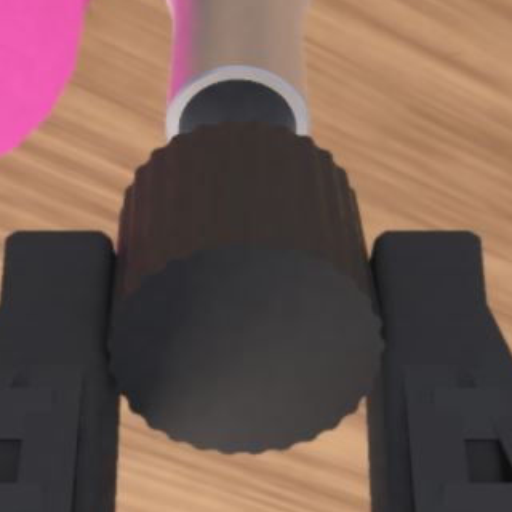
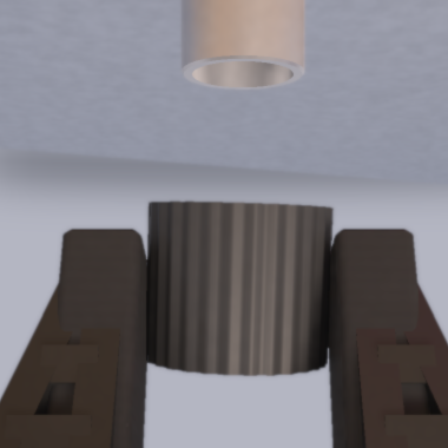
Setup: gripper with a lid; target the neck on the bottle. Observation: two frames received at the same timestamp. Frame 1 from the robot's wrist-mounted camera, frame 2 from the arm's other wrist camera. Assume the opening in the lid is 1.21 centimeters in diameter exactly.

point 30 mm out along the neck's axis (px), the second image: (242, 399)
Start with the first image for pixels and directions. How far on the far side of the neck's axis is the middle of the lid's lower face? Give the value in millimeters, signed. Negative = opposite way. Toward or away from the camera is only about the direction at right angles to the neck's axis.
0.0
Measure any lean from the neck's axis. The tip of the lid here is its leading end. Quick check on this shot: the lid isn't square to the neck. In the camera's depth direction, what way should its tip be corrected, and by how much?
Toward the camera, 4.2°
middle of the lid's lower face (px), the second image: (240, 205)
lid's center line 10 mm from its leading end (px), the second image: (237, 313)
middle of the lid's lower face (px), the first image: (239, 225)
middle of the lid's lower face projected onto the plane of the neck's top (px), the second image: (240, 75)
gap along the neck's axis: 12.0 mm
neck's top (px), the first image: (237, 131)
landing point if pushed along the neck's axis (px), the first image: (240, 131)
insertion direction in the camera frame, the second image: [0.00, -1.00, -0.01]
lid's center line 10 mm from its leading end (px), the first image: (243, 311)
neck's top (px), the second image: (242, 75)
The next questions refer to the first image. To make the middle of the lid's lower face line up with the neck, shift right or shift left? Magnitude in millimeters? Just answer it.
left, 0.2 mm
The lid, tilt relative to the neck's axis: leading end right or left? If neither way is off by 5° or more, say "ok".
ok
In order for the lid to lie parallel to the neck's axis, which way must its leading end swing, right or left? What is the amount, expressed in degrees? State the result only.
right, 1.7°
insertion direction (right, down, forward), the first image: [0.00, -0.68, 0.73]
